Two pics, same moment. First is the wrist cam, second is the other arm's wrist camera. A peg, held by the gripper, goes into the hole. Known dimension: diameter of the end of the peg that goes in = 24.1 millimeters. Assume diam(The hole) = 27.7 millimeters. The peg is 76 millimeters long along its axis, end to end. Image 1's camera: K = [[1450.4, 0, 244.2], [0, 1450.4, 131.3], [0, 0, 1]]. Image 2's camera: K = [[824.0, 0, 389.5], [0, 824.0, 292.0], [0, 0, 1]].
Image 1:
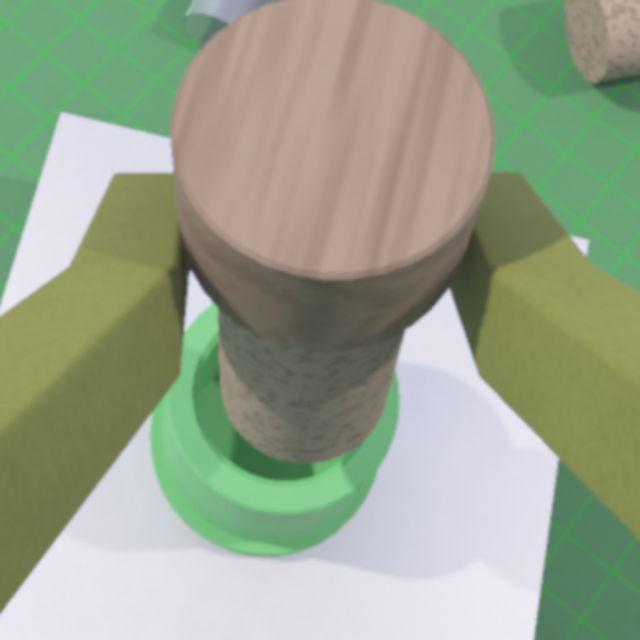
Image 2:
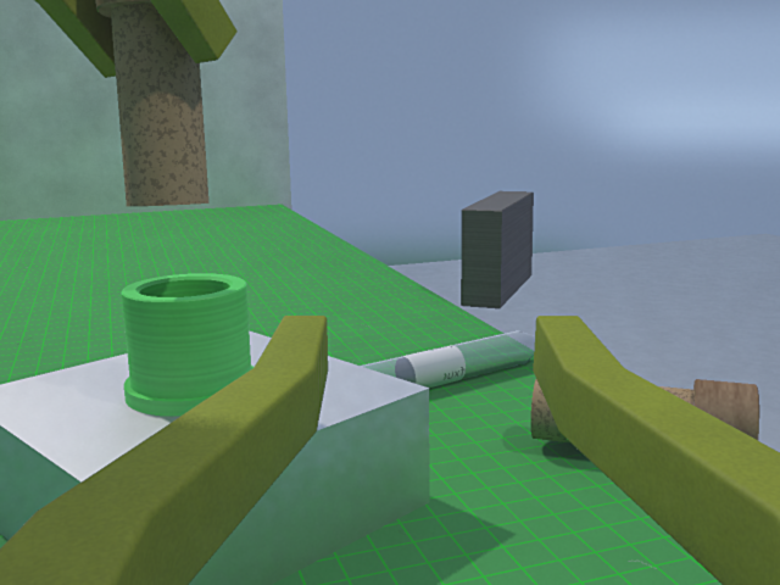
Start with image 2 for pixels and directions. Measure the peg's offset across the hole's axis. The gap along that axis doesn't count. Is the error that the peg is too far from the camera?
No
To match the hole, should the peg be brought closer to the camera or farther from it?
Farther
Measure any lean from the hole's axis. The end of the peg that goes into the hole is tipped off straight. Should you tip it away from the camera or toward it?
away
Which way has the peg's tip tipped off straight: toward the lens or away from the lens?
Toward the lens, by 6.3°.
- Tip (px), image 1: (304, 380)
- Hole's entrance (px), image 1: (283, 393)
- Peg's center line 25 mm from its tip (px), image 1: (311, 317)
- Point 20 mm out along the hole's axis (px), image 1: (297, 361)
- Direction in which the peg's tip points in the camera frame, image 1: [0.00, 0.48, 0.88]
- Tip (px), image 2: (168, 204)
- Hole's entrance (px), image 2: (184, 286)
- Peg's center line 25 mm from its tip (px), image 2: (161, 120)
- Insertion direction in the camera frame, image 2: [0.02, 0.97, 0.23]
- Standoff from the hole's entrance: 26 mm
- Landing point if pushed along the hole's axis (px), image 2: (174, 289)
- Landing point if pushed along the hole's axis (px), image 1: (285, 420)
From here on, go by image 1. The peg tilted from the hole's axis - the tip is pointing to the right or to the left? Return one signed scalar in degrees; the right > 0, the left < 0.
4.4
